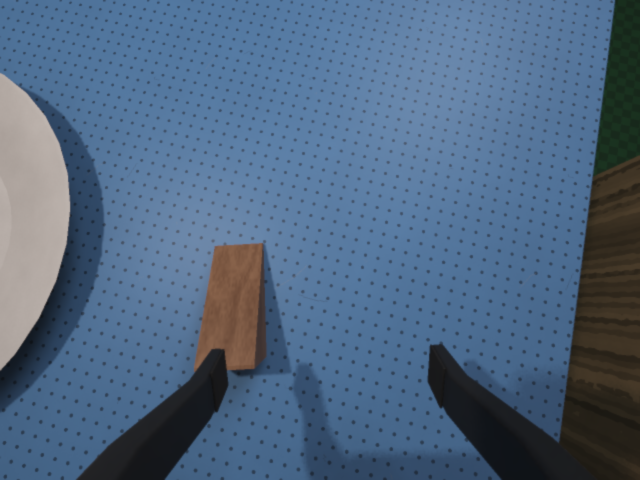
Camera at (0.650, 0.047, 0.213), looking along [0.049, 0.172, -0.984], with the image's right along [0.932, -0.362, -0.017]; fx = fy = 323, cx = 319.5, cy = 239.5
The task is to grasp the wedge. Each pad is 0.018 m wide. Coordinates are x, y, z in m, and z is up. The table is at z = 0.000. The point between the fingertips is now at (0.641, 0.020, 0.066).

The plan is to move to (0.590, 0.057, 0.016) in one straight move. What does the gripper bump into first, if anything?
Nothing

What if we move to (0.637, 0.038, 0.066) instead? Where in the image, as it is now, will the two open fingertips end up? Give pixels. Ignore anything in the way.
(206, 330) and (403, 326)

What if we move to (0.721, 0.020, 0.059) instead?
(394, 298) and (583, 294)

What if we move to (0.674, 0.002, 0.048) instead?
(315, 369) and (497, 366)

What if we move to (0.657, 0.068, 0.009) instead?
(254, 264) and (392, 261)
